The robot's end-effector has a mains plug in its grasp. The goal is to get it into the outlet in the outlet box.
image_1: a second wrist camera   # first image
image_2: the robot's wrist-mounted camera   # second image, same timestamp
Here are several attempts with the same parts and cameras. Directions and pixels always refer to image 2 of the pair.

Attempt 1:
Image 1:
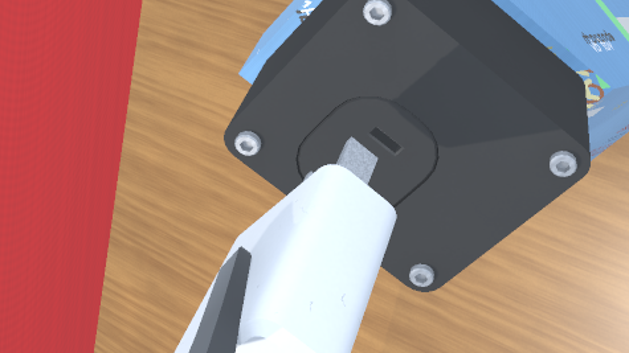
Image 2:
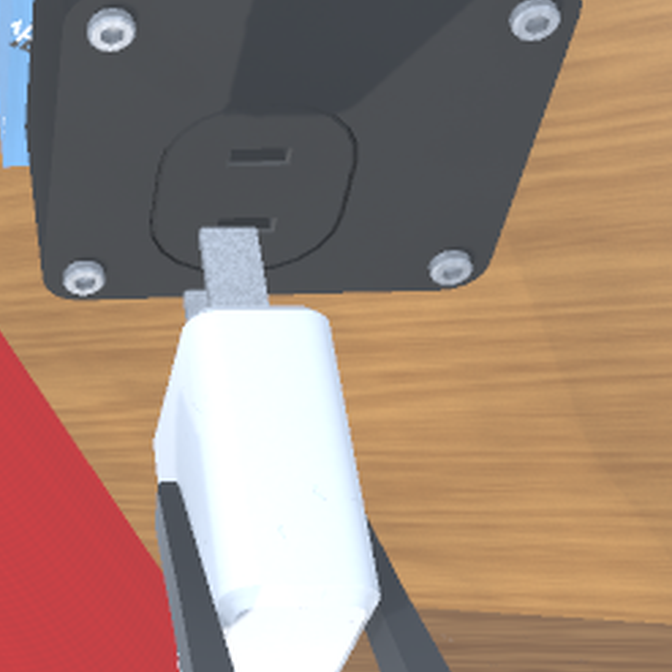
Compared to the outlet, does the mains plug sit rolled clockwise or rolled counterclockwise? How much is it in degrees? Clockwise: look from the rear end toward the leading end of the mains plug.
1° clockwise

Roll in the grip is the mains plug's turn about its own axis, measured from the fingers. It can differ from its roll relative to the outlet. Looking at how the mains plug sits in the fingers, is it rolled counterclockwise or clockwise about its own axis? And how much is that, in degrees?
0°

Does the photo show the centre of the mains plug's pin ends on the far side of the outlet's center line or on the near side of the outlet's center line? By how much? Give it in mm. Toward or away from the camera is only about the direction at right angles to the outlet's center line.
11 mm to the near side
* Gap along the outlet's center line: 19 mm

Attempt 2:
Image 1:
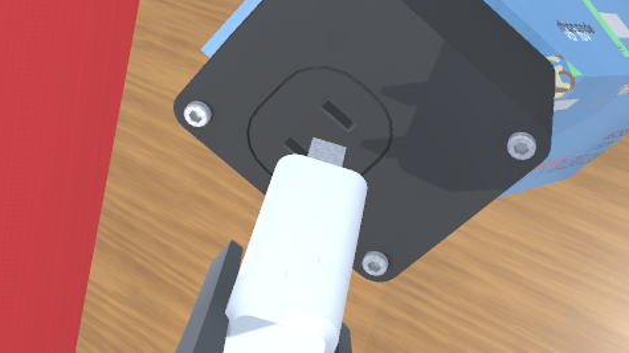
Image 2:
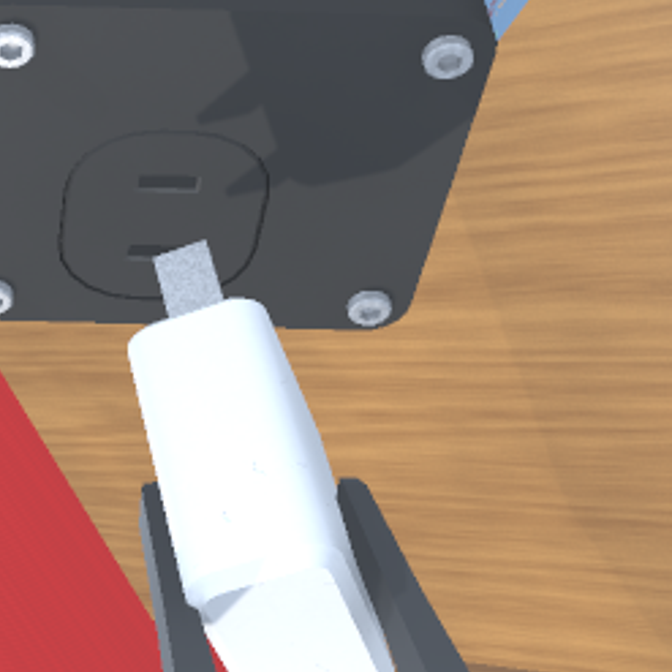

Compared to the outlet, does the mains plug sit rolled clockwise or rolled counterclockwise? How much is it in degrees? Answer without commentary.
23° counterclockwise

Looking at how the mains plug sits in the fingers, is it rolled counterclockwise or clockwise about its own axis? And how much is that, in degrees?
23° counterclockwise

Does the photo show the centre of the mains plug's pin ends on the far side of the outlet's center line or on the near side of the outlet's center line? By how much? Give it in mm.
3 mm to the near side
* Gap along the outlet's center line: 13 mm

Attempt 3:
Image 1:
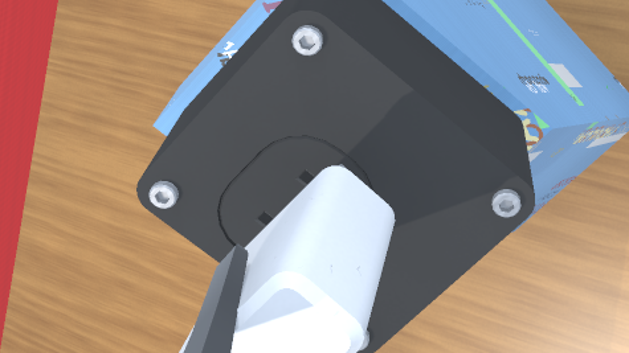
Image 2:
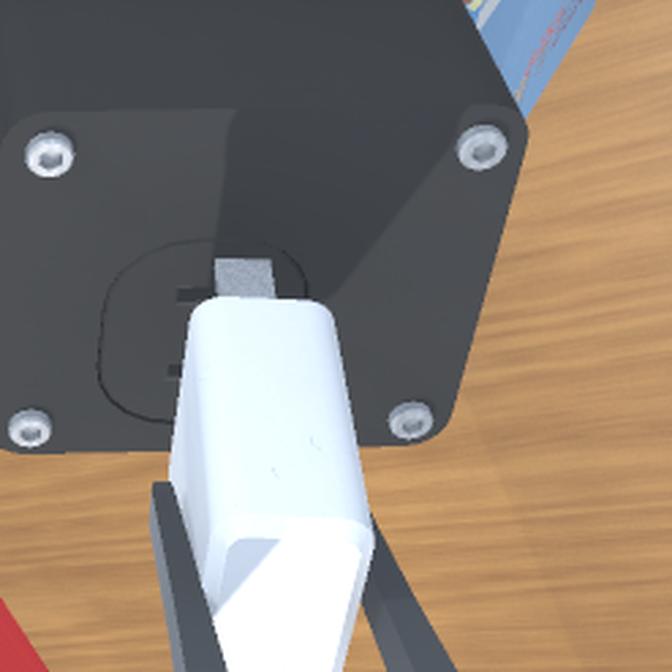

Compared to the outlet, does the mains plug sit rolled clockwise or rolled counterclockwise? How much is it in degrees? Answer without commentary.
0°

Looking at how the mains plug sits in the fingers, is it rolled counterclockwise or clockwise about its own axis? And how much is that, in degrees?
0°

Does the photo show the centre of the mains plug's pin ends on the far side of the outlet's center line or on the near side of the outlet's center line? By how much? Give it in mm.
7 mm to the near side
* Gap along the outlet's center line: 3 mm

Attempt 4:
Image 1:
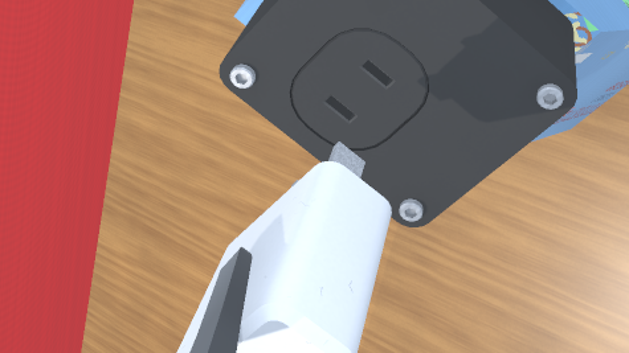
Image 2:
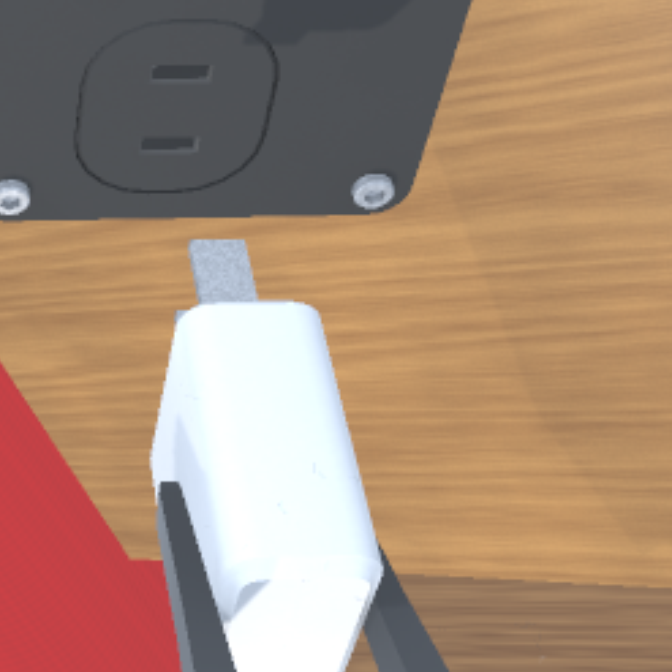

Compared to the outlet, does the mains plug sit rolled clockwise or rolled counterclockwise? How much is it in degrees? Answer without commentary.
0°

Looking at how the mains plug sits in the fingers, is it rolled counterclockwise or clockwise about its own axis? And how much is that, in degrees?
0°

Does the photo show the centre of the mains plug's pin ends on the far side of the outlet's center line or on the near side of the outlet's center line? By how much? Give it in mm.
0 mm
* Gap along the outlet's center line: 28 mm
